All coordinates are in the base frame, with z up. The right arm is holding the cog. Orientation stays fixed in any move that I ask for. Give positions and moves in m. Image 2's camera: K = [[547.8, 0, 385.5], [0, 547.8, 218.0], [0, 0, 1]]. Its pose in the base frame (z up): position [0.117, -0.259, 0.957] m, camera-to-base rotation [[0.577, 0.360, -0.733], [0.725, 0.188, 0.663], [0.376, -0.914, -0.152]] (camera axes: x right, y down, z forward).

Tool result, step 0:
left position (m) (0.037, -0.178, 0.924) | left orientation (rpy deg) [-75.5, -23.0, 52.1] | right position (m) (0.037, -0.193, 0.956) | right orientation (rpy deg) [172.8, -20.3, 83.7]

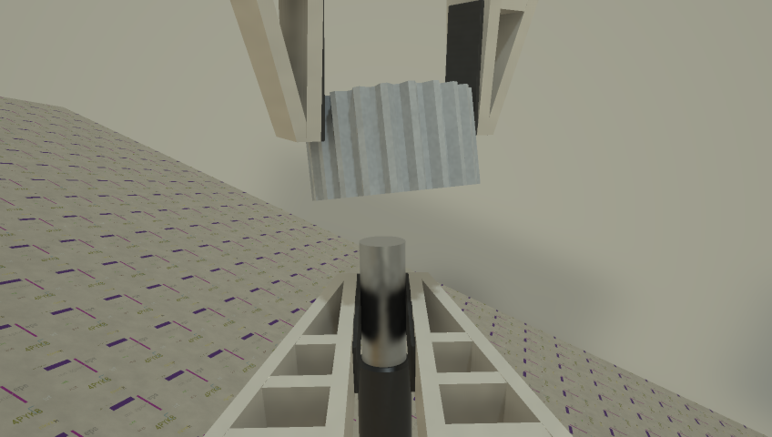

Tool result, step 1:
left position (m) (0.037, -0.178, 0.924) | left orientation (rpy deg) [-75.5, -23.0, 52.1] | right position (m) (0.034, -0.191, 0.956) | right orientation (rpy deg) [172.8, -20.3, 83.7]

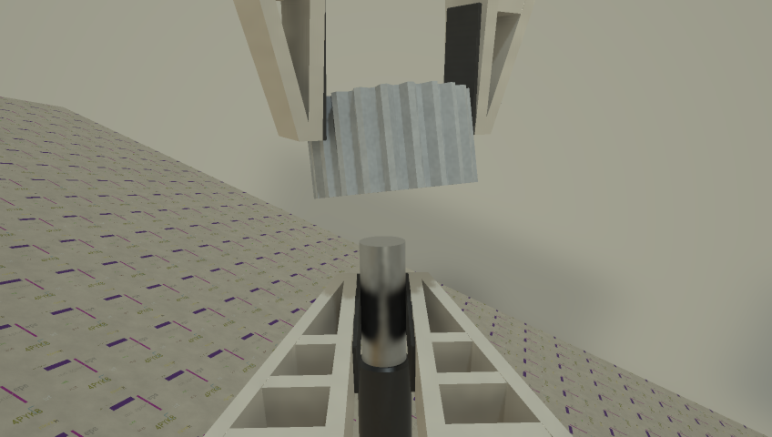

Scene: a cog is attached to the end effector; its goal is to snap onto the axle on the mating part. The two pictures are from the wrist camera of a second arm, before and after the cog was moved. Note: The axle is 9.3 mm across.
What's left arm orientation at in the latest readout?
[-75.5, -23.0, 52.1]
